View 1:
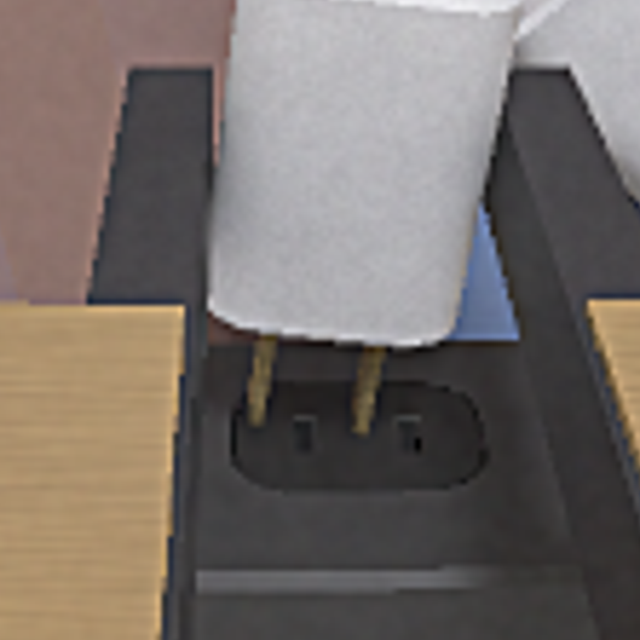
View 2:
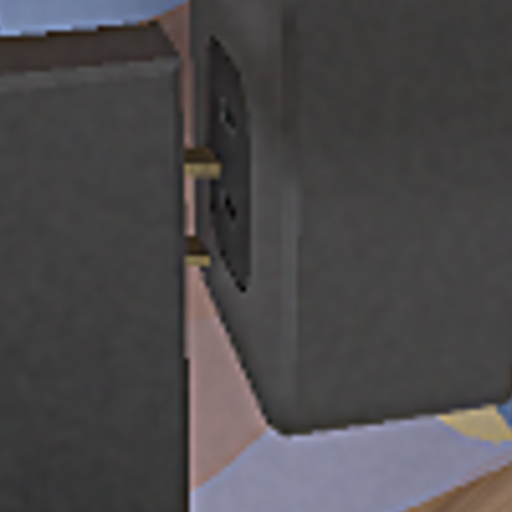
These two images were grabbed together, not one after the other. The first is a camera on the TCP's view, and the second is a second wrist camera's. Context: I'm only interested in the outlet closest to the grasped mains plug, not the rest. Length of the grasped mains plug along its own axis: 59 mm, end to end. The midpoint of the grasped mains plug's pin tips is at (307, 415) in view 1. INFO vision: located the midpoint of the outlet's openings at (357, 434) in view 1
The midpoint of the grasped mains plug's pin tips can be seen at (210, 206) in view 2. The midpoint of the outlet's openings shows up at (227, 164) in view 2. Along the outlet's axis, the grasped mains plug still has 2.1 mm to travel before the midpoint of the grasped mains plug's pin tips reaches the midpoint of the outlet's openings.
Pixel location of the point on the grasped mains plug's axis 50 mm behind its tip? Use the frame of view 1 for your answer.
(372, 41)

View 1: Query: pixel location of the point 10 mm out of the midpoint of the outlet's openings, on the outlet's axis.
(359, 364)

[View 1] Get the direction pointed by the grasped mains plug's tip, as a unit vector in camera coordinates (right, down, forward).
[-0.13, 0.91, 0.40]

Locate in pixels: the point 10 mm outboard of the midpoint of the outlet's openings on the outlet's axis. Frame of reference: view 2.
(151, 172)

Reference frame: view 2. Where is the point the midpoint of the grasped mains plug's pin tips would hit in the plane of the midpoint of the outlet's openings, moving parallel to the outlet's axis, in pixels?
(226, 204)

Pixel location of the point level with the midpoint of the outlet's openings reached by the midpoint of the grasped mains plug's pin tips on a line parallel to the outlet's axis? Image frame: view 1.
(307, 429)

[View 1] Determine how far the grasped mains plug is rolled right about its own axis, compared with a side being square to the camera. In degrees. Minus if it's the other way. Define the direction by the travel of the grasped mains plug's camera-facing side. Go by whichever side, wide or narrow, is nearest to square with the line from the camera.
7

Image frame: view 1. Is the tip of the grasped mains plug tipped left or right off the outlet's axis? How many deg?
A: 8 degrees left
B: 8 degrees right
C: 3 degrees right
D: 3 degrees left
A

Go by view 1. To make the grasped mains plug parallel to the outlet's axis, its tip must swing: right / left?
Right

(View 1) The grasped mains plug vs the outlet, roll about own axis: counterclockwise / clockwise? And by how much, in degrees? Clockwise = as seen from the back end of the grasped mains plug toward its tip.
0 degrees

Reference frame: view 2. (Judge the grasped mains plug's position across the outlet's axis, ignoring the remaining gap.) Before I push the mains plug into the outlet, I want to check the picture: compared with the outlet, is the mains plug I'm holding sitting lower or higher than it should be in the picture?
lower

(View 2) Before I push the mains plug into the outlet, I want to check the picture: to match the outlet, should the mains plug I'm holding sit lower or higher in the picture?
higher
